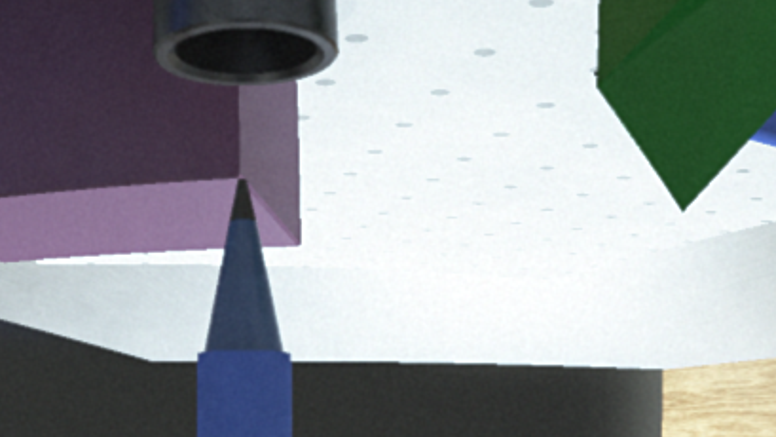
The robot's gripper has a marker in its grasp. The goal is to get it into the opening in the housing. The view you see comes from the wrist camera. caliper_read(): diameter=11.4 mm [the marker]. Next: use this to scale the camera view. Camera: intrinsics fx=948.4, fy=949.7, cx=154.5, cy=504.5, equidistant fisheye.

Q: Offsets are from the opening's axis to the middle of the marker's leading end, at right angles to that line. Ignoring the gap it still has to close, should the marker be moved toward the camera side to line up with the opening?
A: Yes

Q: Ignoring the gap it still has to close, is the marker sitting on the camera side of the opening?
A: No

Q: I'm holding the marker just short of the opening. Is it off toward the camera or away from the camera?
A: It's off away from the camera.

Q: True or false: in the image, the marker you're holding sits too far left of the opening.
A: True
